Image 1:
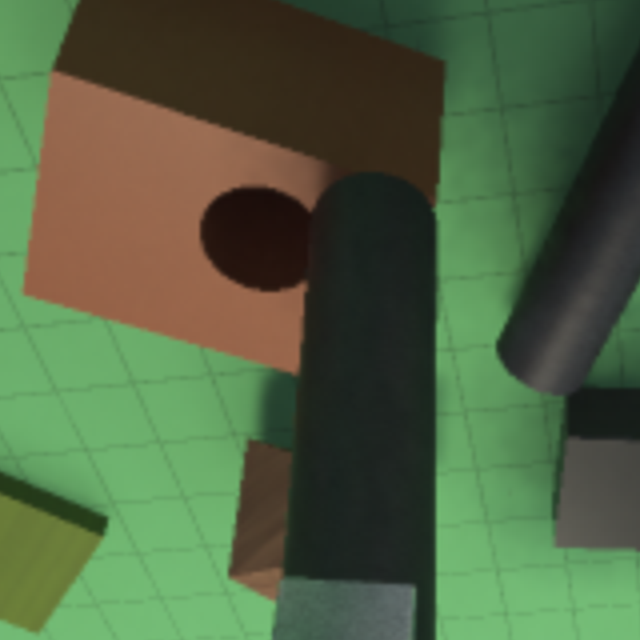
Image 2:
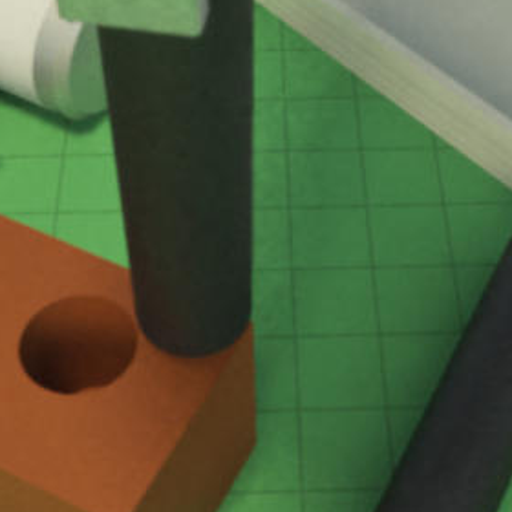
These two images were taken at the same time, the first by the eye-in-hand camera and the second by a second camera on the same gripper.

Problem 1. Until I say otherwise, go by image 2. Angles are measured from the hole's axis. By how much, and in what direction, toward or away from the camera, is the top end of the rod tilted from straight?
4° toward the camera
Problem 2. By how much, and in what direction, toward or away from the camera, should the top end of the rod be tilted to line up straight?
4° away from the camera
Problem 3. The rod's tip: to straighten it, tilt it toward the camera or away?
Toward, by 4°.
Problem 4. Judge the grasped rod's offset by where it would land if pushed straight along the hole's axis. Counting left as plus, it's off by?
-15.7 mm
